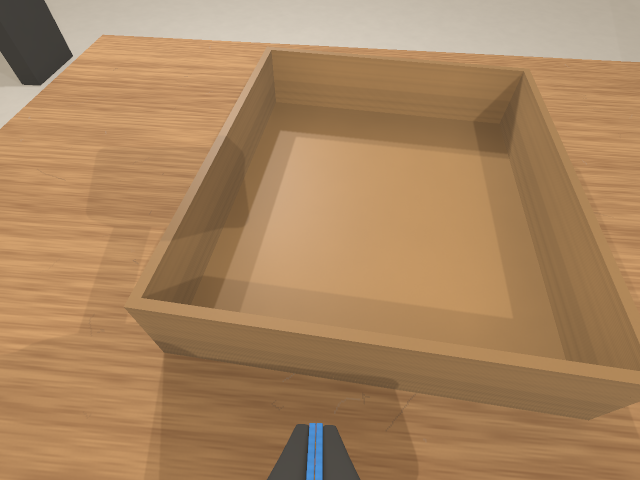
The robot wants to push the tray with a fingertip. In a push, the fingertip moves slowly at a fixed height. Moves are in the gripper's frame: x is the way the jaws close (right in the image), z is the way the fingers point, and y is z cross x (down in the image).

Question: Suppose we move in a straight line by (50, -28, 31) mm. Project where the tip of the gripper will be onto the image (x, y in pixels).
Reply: (461, 319)

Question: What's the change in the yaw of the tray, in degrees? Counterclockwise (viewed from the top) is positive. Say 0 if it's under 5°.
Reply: 11

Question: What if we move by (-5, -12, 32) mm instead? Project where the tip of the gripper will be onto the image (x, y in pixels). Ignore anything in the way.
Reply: (305, 355)

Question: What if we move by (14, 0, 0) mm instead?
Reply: (366, 450)

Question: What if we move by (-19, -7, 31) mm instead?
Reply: (265, 369)

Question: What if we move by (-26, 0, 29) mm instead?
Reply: (244, 387)
